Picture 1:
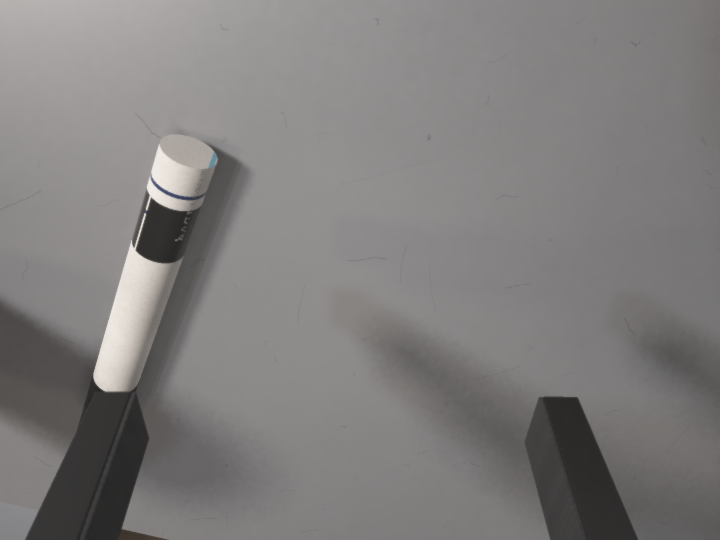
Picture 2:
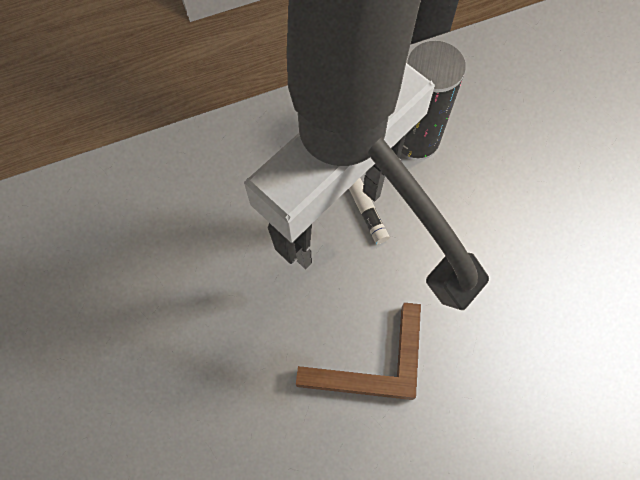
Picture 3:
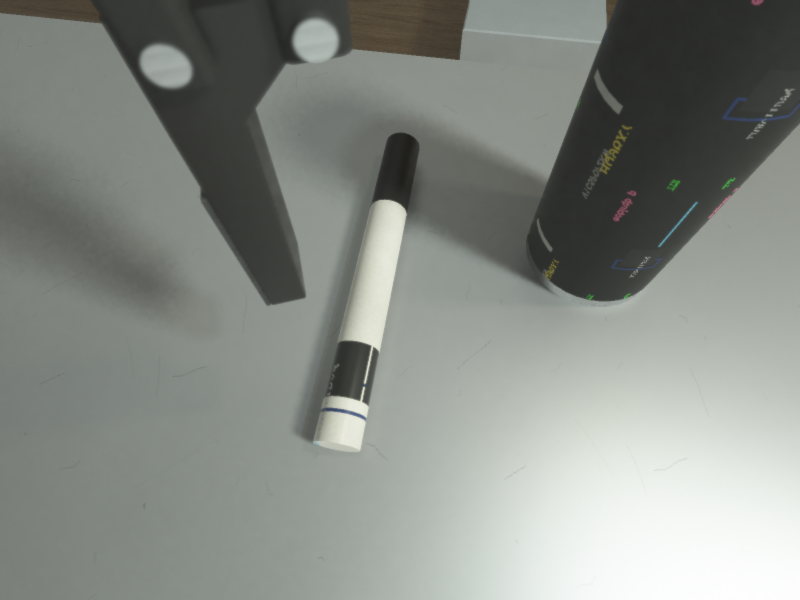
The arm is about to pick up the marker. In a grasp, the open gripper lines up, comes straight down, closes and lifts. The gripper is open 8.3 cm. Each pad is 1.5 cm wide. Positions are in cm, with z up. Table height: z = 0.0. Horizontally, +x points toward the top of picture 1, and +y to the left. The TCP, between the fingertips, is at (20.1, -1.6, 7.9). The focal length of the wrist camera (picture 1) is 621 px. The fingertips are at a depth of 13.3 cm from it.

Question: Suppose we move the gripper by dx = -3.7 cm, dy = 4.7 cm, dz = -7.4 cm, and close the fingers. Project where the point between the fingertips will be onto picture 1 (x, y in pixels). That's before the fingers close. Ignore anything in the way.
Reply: (208, 314)

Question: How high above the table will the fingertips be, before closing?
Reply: 0.5 cm

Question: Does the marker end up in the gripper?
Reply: Yes

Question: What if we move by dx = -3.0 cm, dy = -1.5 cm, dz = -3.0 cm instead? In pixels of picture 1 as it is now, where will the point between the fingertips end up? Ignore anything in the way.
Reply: (395, 401)
